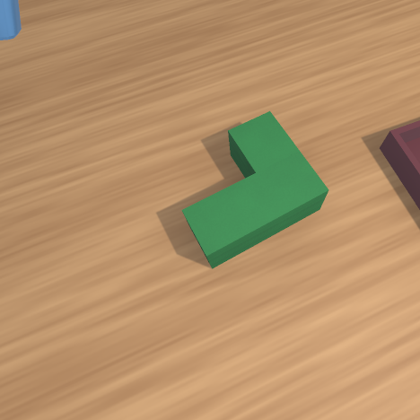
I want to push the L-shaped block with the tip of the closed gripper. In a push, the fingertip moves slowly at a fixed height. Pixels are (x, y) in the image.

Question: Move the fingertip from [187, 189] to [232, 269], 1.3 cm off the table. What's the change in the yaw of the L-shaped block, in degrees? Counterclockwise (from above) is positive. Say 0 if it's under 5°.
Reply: 43
